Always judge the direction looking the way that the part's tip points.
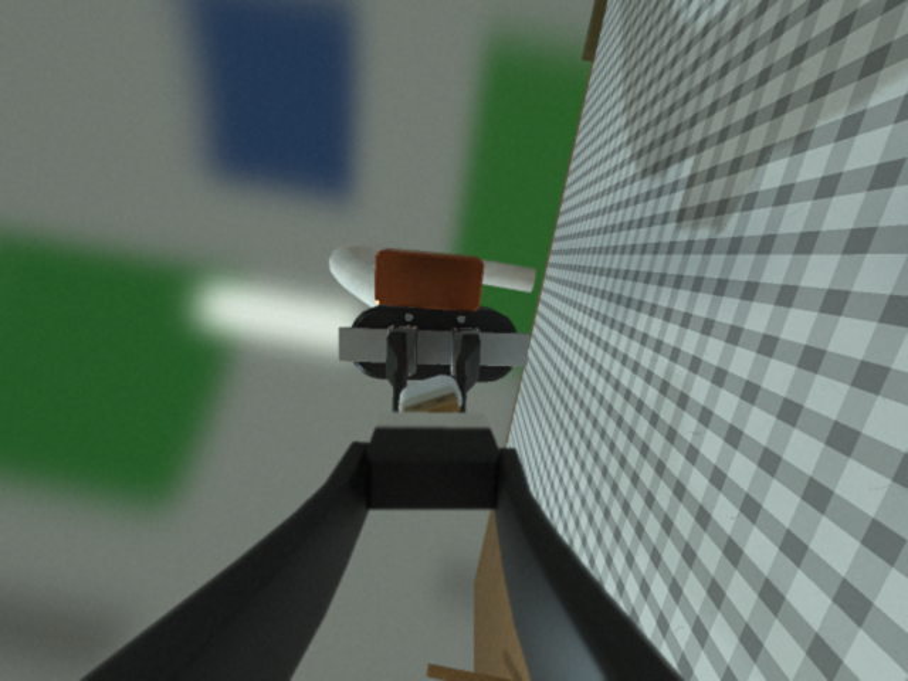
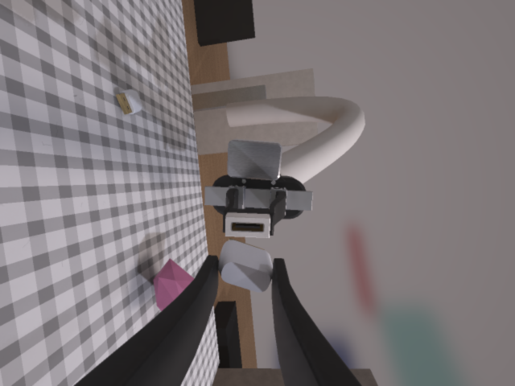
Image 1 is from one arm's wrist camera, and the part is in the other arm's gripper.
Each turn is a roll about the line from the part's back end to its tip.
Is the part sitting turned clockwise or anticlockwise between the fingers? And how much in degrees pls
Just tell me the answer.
Clockwise, 18.1 degrees
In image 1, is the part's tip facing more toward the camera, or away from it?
Toward
